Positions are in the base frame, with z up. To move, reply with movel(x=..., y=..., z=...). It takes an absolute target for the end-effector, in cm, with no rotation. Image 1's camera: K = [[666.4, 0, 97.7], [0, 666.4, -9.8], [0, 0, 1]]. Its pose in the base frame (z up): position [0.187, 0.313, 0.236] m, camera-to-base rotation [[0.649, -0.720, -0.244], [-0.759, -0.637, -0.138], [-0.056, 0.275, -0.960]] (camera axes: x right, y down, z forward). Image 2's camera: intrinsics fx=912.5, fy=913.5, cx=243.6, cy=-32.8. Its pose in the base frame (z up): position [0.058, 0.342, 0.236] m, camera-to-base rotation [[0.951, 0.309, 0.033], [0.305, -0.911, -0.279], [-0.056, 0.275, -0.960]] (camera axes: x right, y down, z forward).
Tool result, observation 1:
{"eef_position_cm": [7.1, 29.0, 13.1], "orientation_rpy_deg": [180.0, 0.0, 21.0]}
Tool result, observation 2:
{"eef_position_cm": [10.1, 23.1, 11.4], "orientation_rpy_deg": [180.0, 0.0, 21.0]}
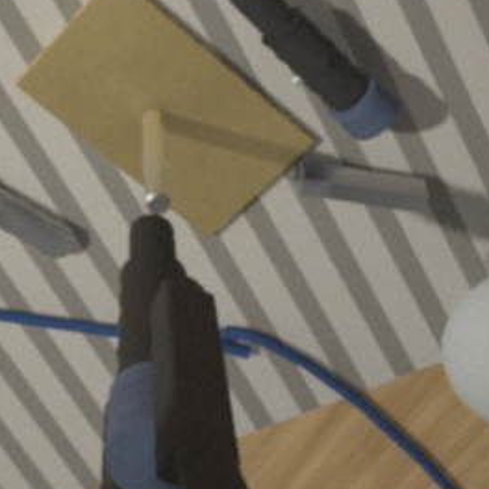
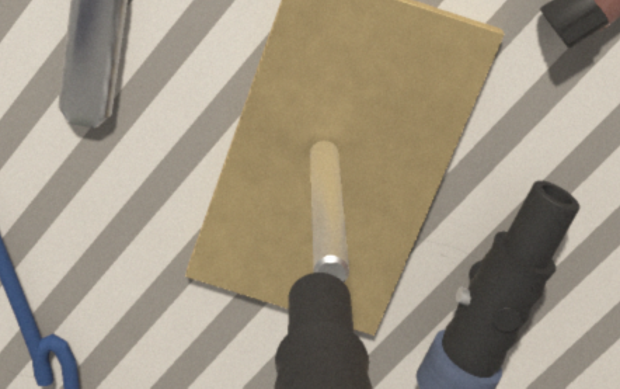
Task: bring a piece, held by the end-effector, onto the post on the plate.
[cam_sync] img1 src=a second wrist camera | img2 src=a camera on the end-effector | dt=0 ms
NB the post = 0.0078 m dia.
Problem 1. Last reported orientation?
[180.0, 0.0, 21.0]

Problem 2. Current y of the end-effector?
23.1

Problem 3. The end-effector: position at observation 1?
[7.1, 29.0, 13.1]
